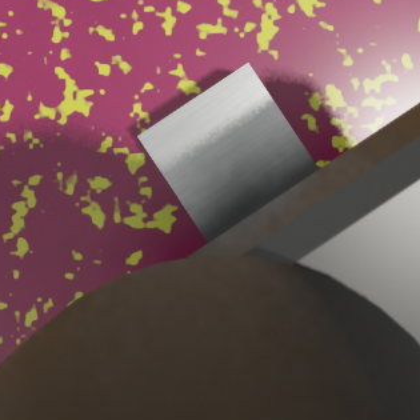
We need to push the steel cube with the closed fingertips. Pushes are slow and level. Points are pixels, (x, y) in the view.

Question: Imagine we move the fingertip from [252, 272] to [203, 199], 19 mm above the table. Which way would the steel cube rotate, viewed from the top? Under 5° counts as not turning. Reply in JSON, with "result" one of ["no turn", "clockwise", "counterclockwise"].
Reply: {"result": "clockwise"}
